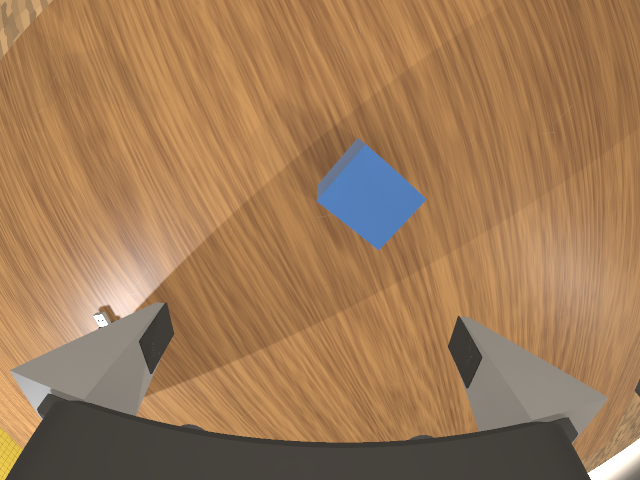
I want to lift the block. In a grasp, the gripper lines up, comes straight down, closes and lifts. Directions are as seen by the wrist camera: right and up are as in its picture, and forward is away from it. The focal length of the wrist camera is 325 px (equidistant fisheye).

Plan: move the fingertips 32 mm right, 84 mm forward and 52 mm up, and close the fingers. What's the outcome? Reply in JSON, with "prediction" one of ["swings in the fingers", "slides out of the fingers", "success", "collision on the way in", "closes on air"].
{"prediction": "success"}
